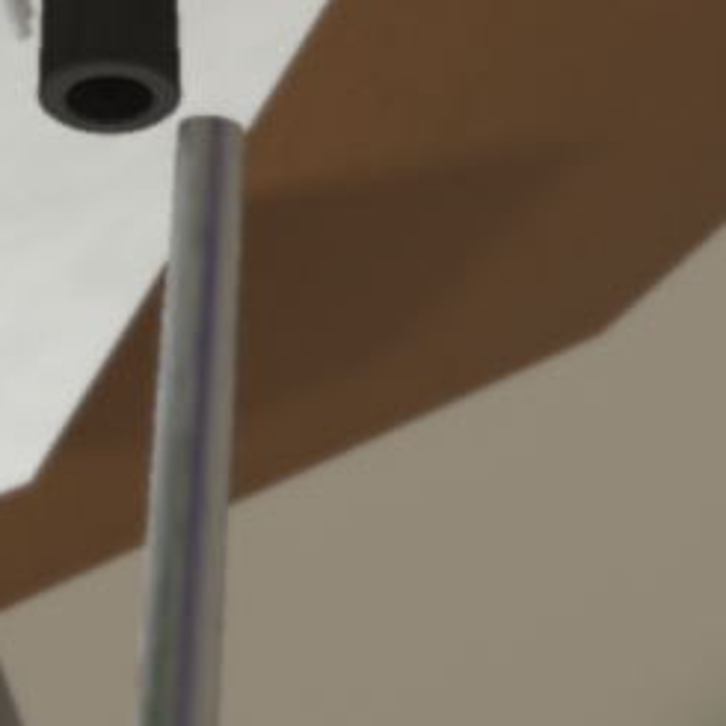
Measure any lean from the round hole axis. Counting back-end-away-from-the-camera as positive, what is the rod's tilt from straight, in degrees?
6 degrees
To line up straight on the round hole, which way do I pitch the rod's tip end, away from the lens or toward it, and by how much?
Away from the lens, 6°
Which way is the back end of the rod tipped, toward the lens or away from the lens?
Away from the lens
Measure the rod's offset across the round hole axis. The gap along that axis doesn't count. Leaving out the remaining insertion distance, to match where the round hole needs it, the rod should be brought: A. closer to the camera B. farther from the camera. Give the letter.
B
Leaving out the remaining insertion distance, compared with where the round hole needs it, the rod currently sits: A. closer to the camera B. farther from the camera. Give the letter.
A
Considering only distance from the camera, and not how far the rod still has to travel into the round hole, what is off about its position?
It is too close to the camera
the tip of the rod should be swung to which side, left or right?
left
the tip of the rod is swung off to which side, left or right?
right
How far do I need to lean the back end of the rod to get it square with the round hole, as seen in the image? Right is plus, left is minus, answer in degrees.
6°
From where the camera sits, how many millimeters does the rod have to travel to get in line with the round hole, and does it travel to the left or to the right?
9 mm, to the left
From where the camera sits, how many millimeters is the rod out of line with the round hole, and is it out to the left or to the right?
9 mm, to the right
